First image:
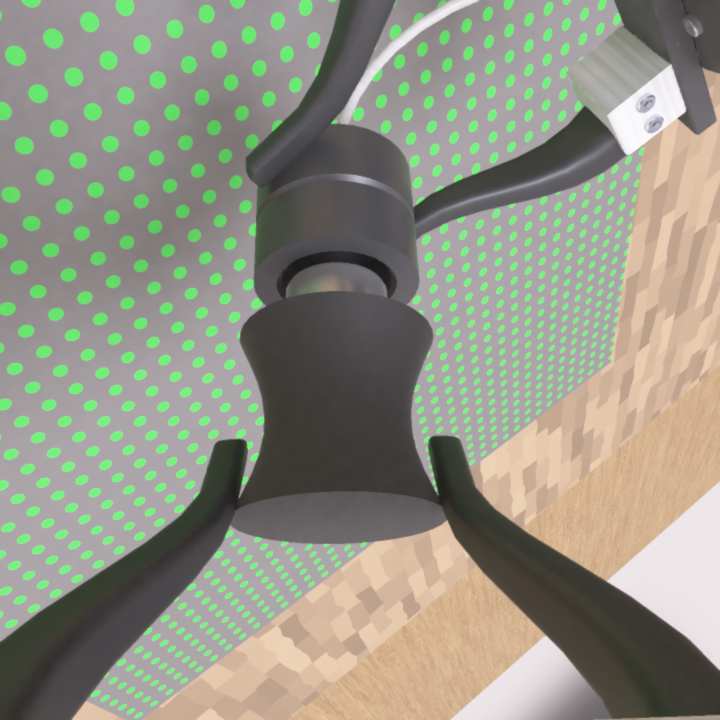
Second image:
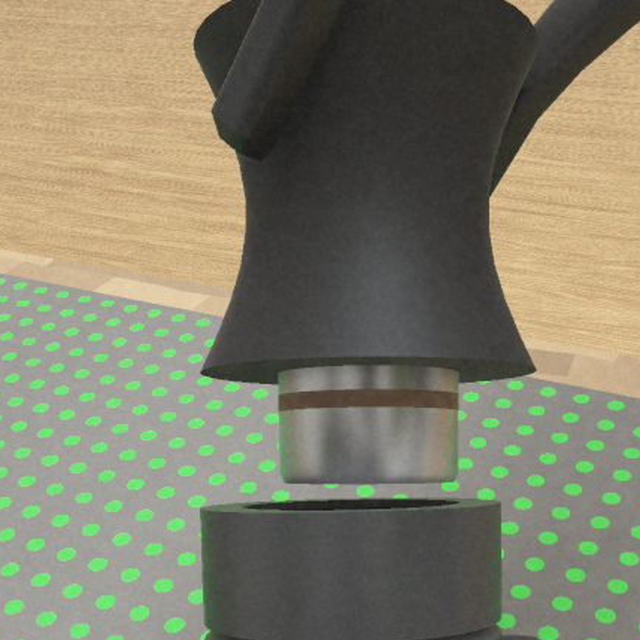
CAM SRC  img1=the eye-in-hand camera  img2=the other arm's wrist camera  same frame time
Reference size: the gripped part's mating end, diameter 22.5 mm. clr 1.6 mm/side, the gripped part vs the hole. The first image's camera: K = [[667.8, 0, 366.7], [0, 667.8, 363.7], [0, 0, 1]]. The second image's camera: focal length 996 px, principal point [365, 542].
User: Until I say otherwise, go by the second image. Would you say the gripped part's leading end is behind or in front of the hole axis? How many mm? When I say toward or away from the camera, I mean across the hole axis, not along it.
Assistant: 1.5 mm in front
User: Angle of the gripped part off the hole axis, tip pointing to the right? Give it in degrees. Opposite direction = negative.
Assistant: -1
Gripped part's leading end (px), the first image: [336, 290]
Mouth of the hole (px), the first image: [337, 286]
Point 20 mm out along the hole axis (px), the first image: [338, 364]
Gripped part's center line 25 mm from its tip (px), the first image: [337, 391]
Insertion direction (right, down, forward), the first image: [-0.04, -0.90, 0.44]
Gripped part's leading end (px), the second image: [368, 482]
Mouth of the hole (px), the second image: [350, 504]
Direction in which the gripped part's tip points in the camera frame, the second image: [0.01, 1.00, 0.08]
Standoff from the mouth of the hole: 2.8 mm
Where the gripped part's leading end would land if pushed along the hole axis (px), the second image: [369, 504]
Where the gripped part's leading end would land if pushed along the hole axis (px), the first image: [336, 279]
